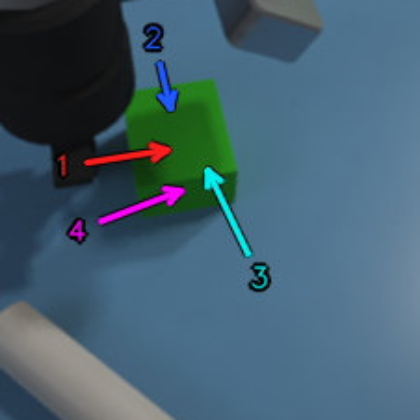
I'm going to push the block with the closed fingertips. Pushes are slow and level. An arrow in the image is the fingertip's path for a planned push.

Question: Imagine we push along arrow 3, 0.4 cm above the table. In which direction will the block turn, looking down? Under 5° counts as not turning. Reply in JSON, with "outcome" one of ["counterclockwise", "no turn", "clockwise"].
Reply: {"outcome": "counterclockwise"}
